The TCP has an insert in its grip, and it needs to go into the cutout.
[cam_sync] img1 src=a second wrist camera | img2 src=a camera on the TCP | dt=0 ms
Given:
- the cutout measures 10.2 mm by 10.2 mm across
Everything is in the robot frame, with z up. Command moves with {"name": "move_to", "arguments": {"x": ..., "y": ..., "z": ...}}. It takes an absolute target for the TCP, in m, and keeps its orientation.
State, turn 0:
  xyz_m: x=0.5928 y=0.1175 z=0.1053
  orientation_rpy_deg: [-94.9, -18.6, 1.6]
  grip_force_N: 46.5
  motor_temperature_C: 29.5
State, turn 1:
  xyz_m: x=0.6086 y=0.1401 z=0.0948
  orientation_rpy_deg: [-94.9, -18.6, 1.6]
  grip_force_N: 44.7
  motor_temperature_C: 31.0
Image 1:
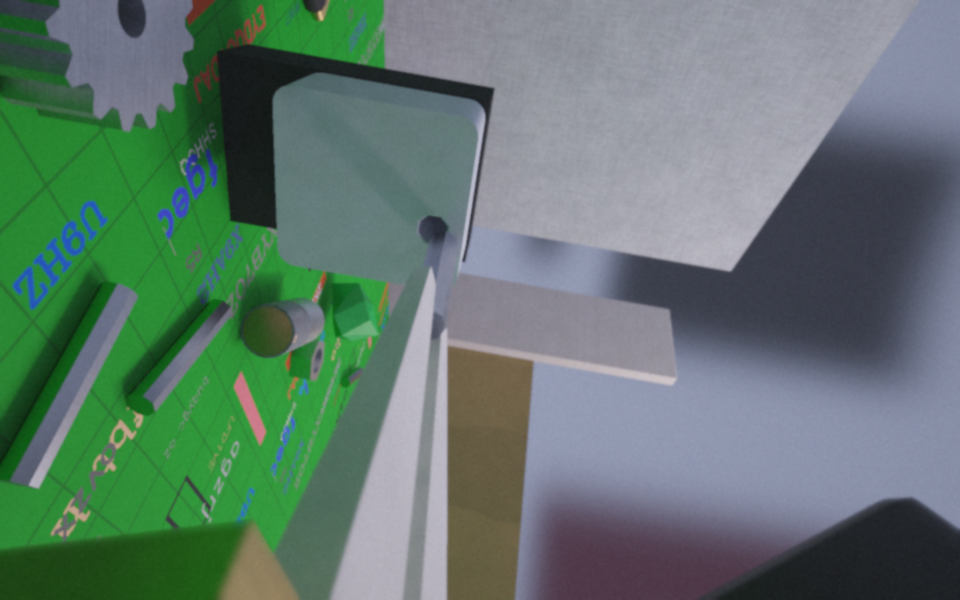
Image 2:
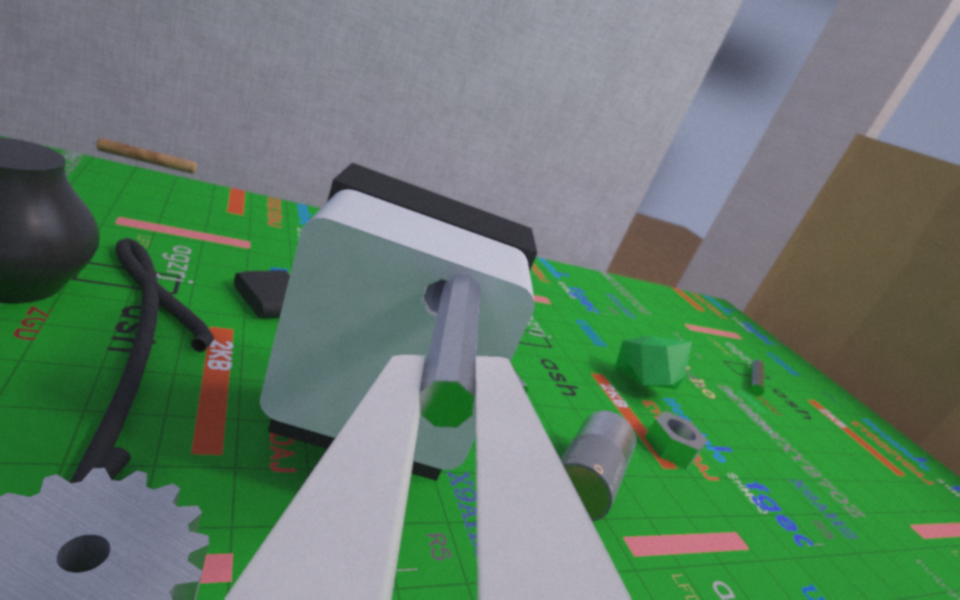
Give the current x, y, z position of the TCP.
x=0.6086 y=0.1401 z=0.0948

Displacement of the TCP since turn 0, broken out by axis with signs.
x=0.0158 y=0.0226 z=-0.0105
